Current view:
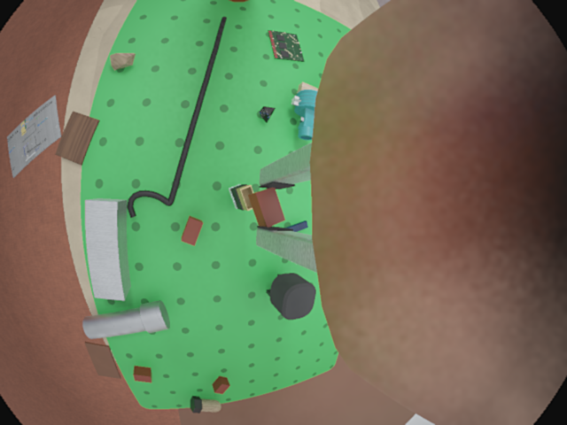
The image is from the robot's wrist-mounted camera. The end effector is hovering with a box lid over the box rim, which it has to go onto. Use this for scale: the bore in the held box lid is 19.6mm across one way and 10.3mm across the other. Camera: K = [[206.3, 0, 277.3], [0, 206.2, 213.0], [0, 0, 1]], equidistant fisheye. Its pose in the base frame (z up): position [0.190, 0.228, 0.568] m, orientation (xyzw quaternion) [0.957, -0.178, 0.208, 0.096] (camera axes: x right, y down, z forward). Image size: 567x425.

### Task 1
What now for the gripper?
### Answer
Swing the box lid's tail end 5° down in the image, pivoting on its leading end. Roll it 2° counterclockwise, as seen from its tail end. Shift the box lid 5 mm up in the image and 1 mm toward the camera. Then guide it straight on.

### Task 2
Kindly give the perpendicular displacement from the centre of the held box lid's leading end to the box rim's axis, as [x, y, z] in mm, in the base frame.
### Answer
[2.0, 5.1, 0.0]

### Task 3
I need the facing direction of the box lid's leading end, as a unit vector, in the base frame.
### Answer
[-0.02, -0.10, -1.00]

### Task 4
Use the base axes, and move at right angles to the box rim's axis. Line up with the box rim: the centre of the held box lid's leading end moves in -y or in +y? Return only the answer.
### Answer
+y

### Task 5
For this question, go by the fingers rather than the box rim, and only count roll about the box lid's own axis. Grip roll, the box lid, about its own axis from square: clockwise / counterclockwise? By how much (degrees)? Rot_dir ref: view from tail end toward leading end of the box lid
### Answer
Counterclockwise, 23°

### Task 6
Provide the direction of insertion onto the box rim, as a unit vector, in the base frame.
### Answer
[0.00, 0.00, -1.00]

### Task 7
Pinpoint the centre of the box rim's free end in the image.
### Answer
x=249, y=197

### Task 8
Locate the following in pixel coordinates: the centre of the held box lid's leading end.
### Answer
x=261, y=207

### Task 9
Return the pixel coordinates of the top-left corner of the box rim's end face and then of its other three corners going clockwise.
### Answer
x=239, y=189, x=250, y=184, x=258, y=206, x=247, y=210

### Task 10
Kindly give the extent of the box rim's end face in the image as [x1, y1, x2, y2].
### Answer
[239, 184, 258, 210]

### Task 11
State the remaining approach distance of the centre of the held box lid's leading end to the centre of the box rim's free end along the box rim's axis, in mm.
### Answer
Hard to tell from this far: probably 22 to 40 mm. A closer look would help.

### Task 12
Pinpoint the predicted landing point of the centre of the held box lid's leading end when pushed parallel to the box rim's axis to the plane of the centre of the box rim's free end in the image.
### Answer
x=249, y=204

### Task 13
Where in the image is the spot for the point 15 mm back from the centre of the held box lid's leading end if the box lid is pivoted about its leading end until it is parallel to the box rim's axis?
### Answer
x=270, y=209
